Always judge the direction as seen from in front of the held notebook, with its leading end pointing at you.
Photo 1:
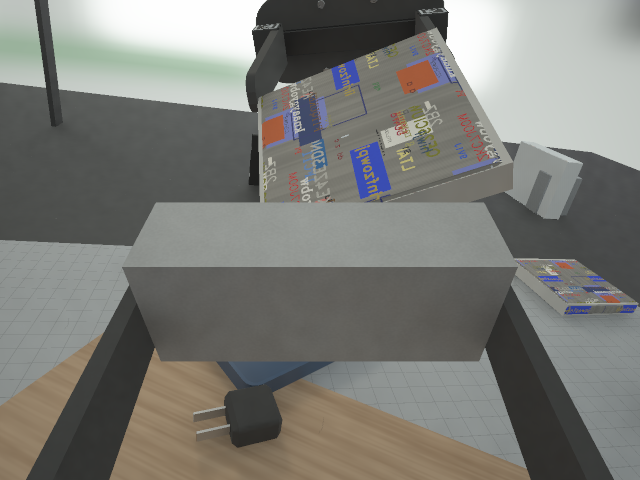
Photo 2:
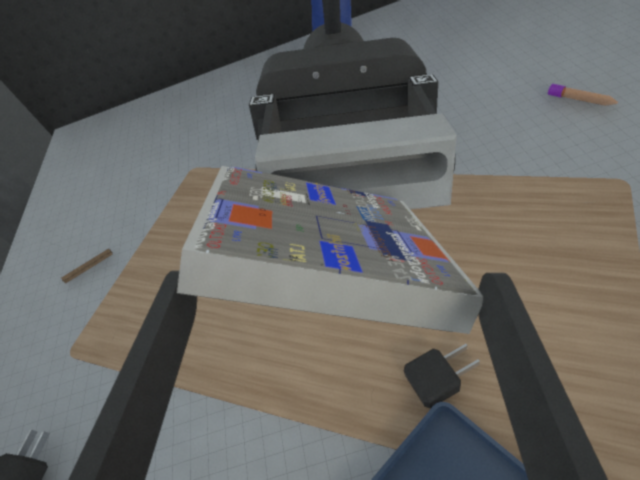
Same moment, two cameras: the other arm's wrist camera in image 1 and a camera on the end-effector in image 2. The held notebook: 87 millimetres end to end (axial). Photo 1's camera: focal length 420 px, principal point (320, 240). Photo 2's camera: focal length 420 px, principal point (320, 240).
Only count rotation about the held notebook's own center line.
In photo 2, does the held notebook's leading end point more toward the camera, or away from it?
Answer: Away

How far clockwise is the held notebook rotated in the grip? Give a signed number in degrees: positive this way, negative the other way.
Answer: -14

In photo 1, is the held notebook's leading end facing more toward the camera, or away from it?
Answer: Toward
